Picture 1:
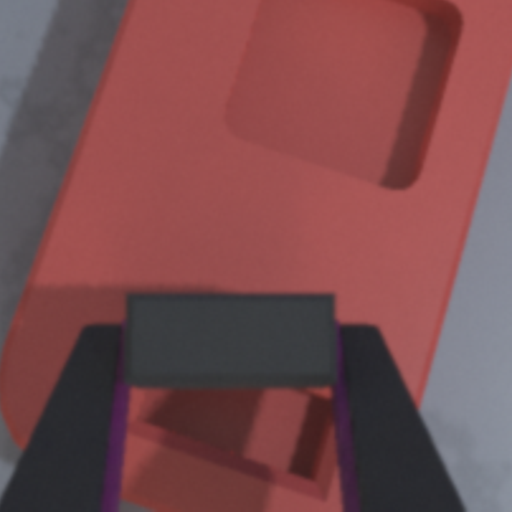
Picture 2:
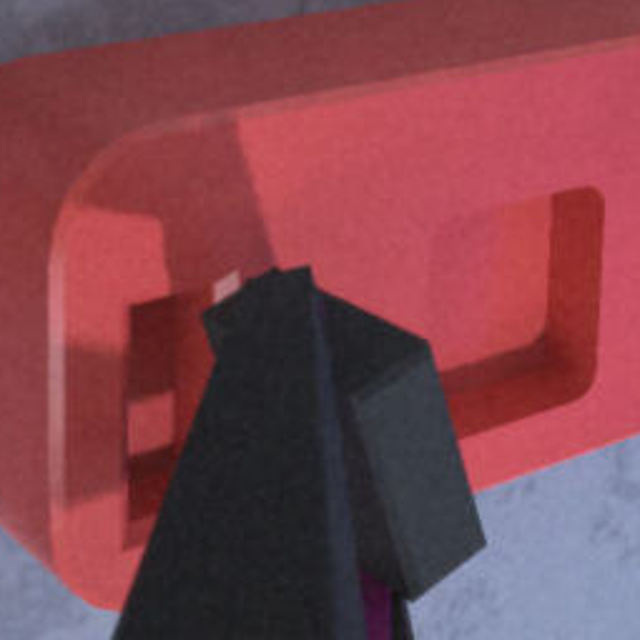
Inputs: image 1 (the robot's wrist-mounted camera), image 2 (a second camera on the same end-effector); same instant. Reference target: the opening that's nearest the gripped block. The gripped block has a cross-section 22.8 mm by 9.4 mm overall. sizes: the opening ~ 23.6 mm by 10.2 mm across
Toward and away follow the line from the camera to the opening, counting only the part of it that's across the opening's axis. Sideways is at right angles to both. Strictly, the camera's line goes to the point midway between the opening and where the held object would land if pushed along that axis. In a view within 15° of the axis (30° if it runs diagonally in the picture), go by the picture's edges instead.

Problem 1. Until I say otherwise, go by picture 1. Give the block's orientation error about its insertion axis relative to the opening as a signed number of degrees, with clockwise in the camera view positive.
-18°
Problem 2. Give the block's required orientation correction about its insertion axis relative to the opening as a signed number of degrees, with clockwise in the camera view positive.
18°
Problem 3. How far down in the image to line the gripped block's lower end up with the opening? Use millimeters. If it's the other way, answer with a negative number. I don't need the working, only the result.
7.2
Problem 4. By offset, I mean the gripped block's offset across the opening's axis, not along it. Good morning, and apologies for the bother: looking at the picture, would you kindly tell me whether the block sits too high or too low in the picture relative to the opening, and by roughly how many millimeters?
Too high, by 7.2 mm
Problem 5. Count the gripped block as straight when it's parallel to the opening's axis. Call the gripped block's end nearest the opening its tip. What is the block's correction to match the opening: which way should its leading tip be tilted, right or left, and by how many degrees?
Left, 2 degrees
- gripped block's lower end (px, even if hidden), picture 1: [230, 348]
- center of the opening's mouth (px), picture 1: [238, 410]
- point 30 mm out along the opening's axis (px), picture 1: [252, 409]
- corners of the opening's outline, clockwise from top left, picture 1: [162, 339], [340, 400], [316, 482], [136, 419]
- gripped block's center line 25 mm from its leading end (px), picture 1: [230, 337]
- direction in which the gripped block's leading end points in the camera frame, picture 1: [0.00, 0.32, 0.95]
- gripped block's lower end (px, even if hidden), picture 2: [263, 382]
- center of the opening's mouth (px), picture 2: [180, 409]
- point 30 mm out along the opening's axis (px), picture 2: [358, 534]
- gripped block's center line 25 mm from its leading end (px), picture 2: [416, 470]
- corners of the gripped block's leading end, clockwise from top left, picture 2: [204, 313], [265, 275], [318, 447], [261, 487]
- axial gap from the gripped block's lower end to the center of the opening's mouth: 5.4 mm
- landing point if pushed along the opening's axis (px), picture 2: [233, 363]
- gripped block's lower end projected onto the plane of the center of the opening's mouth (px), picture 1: [228, 350]
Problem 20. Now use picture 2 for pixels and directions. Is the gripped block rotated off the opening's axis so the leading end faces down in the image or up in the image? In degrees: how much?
down, 2°
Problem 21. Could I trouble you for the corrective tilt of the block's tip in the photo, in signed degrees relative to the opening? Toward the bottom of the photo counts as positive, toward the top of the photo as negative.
-2°
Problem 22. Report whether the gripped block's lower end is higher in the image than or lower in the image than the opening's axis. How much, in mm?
higher, 6.8 mm
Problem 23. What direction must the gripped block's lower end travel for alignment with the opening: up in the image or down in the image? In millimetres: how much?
down, 6.8 mm
